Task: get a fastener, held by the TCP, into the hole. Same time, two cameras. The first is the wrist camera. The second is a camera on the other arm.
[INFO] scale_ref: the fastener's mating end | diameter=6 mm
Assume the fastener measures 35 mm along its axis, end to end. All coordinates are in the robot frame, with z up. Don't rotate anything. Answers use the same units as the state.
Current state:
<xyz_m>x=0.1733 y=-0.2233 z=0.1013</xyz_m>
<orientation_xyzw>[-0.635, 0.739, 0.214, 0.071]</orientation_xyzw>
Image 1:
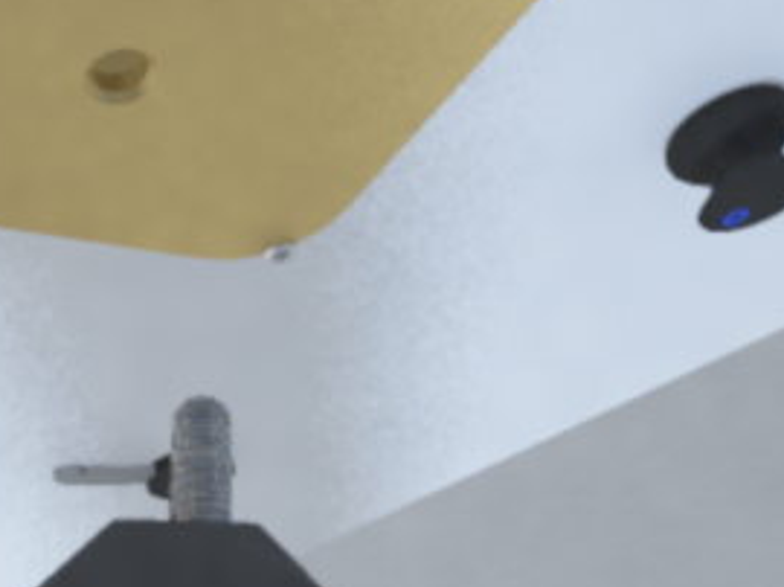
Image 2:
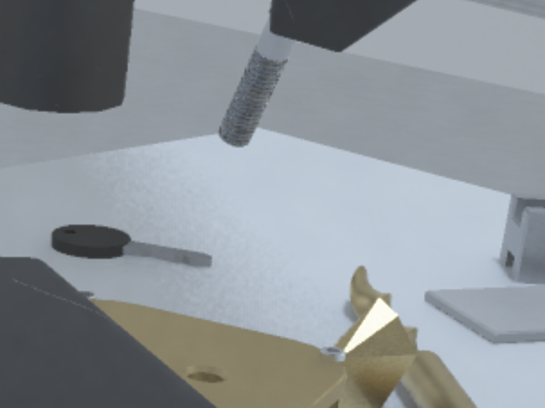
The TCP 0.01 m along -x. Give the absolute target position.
x=0.1633 y=-0.2233 z=0.1013

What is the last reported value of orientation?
[-0.635, 0.739, 0.214, 0.071]
